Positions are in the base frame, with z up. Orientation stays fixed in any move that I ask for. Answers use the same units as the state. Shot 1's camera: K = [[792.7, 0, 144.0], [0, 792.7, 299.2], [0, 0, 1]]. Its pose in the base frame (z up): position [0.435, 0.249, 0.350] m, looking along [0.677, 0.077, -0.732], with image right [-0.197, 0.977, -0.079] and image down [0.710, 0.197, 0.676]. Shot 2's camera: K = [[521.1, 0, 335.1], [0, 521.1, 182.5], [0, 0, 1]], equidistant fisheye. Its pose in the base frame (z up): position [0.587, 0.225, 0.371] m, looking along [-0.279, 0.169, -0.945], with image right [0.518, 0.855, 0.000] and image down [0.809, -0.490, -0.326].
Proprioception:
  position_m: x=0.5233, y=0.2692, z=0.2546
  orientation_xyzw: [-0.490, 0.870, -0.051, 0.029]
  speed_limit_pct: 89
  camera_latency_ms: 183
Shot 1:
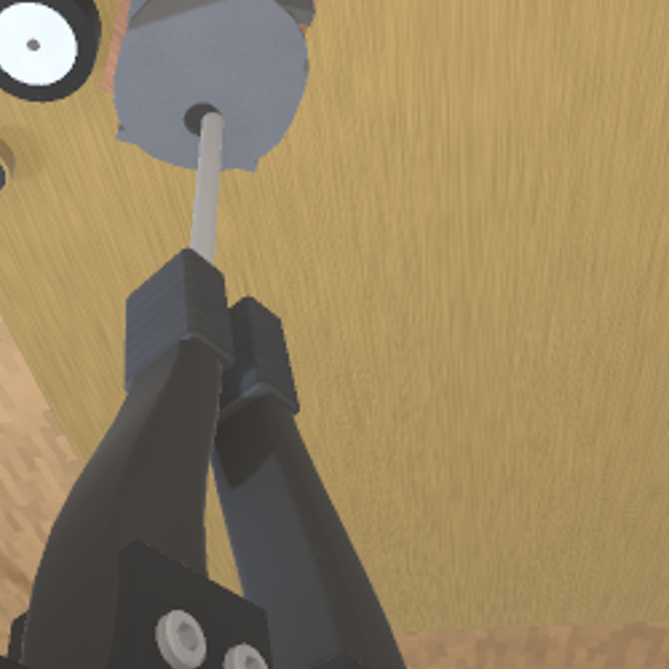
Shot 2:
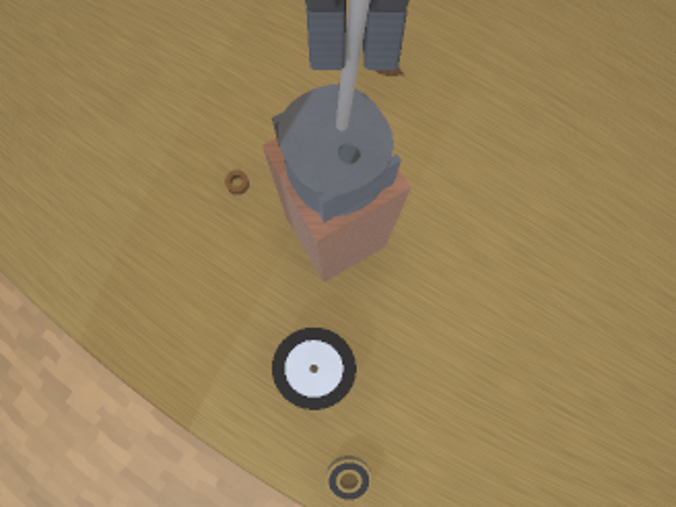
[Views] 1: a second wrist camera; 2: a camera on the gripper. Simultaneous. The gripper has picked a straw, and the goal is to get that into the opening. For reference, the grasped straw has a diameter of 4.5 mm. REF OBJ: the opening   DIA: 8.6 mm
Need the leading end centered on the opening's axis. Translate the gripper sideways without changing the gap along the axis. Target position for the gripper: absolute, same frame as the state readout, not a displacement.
x=0.5301, y=0.2684, z=0.2546
